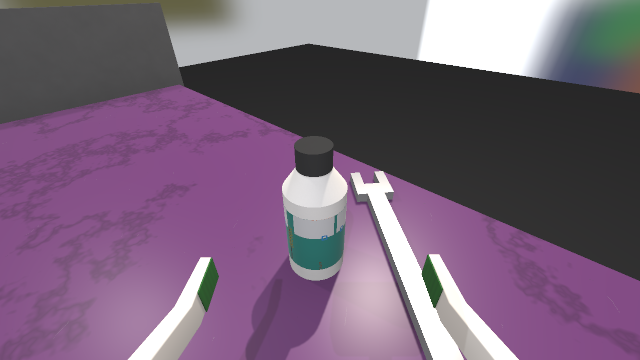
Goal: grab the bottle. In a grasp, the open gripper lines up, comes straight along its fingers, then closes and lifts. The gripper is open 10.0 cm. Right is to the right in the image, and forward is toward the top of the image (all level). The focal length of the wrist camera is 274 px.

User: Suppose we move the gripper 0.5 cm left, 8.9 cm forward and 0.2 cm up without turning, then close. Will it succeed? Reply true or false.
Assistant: true

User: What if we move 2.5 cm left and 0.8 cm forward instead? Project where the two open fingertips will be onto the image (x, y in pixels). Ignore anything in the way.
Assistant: [171, 254] and [369, 251]

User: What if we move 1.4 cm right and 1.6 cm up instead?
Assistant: [238, 243] and [463, 240]
